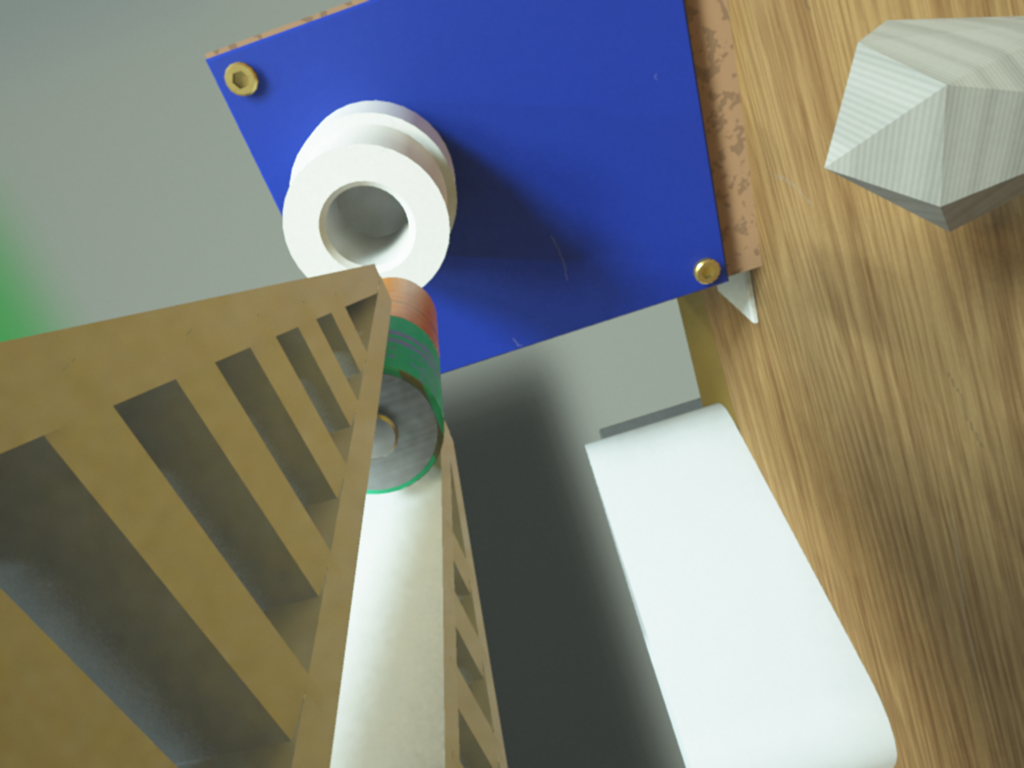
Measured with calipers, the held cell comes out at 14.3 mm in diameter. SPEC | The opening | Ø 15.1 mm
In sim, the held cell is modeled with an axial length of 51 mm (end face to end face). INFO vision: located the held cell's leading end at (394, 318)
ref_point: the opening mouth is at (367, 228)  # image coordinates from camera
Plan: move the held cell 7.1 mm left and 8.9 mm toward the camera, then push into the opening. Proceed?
Not yet. Tilt the held cell's tail end 10.9° away from the camera, pivoting on its tip. Then make that move, and slide it straight in.
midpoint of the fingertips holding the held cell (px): (378, 369)
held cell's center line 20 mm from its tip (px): (388, 351)
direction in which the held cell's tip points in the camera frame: [-0.12, -0.32, 0.94]
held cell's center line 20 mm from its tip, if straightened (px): (387, 376)
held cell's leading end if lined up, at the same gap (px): (359, 260)
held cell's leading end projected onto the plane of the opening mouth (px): (398, 281)
